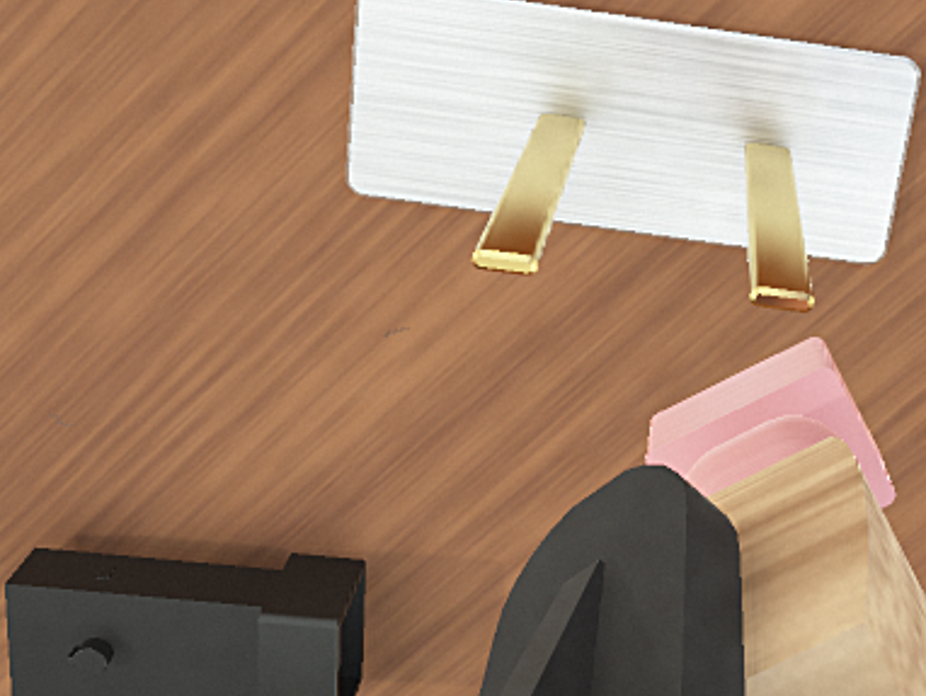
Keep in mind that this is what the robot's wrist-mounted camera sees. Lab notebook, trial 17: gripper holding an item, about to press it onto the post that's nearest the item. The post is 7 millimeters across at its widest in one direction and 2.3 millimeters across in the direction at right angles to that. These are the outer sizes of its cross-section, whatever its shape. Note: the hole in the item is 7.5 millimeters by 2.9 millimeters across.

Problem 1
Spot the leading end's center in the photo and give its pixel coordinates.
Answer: (765,437)

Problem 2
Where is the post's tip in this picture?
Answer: (782,301)

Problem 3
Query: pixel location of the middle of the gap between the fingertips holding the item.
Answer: (749,614)

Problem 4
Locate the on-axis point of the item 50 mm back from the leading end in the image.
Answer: (798,676)

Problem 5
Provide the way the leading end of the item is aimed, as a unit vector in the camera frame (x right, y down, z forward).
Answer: [-0.03, -0.14, 0.99]

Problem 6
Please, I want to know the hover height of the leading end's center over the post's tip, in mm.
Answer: 16.4 mm

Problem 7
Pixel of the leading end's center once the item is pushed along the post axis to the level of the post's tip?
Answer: (761,365)

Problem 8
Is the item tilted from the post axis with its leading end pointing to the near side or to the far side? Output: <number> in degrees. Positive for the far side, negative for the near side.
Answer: 11

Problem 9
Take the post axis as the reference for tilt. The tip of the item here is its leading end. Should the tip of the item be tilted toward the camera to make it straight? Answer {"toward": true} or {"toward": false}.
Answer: {"toward": true}

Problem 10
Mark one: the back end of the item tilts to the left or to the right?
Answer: right

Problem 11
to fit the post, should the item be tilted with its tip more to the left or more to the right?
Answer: right

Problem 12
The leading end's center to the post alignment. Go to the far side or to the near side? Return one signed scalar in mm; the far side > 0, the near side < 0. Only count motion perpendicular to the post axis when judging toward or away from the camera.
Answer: -7.4

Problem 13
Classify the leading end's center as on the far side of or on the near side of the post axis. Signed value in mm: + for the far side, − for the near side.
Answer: 7.4

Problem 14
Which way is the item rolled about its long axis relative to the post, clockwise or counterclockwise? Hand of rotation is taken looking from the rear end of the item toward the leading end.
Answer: counterclockwise

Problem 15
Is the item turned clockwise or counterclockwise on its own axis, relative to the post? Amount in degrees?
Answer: counterclockwise, 35°
